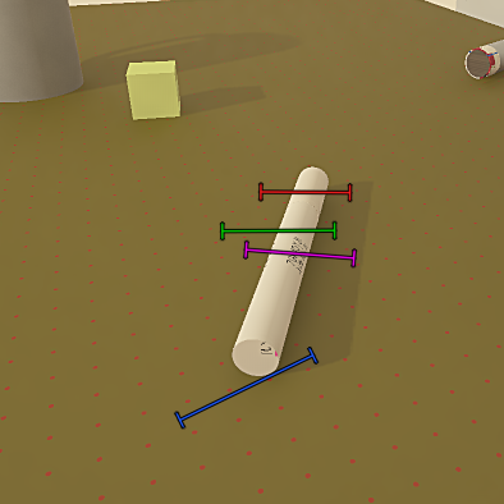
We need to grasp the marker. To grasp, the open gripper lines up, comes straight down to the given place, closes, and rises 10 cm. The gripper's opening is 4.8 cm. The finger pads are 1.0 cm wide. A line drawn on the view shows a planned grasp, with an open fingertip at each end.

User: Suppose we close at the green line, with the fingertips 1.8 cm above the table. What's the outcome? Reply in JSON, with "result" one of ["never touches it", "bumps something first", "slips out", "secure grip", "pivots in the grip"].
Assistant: {"result": "never touches it"}
